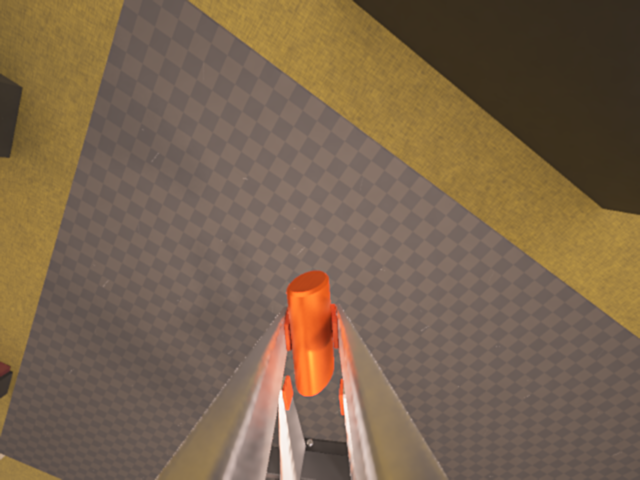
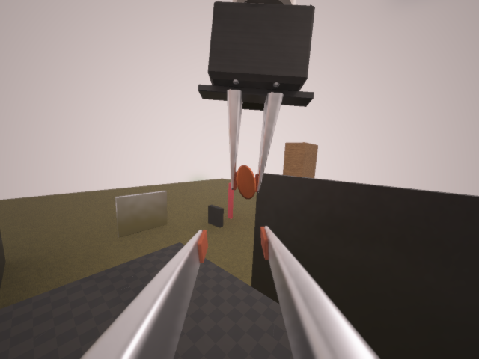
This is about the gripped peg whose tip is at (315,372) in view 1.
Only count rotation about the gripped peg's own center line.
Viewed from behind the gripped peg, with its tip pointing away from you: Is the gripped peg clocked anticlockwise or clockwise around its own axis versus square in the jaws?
clockwise
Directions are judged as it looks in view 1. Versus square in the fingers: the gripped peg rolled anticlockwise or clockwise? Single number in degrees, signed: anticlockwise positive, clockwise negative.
-16
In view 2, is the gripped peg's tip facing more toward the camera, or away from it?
toward
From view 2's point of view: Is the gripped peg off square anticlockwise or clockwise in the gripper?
anticlockwise
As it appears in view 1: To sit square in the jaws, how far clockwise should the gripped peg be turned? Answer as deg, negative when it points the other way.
-16
